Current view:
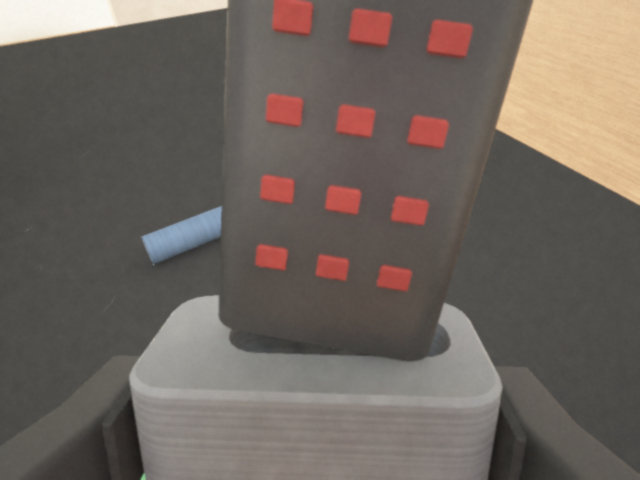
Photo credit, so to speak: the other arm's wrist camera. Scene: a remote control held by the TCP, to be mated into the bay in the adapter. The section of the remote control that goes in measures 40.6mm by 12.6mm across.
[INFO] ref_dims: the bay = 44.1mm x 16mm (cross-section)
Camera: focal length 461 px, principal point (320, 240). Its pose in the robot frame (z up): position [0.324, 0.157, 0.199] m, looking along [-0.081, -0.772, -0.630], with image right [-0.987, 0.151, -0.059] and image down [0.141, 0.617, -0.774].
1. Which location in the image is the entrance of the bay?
(338, 332)

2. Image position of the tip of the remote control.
(323, 326)

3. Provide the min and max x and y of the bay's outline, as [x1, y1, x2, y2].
[229, 312, 449, 357]

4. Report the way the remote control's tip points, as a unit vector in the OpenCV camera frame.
[-0.12, 0.89, 0.45]

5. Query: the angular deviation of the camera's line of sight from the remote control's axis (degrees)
53

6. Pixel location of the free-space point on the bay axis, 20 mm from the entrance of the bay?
(340, 239)

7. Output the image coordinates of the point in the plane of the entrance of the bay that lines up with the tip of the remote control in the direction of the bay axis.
(323, 341)

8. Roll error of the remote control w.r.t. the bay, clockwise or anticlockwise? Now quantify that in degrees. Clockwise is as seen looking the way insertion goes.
4 degrees clockwise

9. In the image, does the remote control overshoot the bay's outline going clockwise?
Yes.

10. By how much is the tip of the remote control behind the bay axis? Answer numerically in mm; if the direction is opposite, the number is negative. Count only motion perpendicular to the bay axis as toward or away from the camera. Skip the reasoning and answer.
-3.5

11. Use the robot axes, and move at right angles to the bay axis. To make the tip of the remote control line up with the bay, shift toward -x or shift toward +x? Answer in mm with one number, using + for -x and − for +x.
3.4

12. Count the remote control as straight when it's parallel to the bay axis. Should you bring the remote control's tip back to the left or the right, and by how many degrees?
The right, 7°

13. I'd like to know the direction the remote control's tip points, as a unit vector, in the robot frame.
[0.21, 0.18, -0.96]

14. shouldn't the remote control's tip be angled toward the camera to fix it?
yes

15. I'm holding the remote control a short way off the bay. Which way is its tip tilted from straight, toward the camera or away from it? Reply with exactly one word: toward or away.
away

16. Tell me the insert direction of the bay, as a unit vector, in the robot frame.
[0.11, 0.32, -0.94]

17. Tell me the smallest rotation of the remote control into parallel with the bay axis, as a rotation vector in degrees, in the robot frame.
[8, 5, 3]
